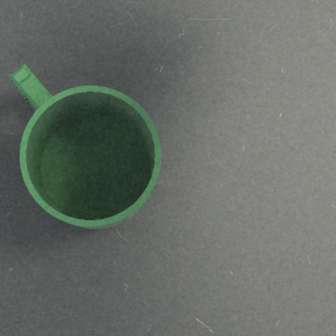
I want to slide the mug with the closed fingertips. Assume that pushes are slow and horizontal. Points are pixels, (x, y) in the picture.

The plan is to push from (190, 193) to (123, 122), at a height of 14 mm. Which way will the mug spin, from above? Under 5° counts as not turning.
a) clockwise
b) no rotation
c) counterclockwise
c
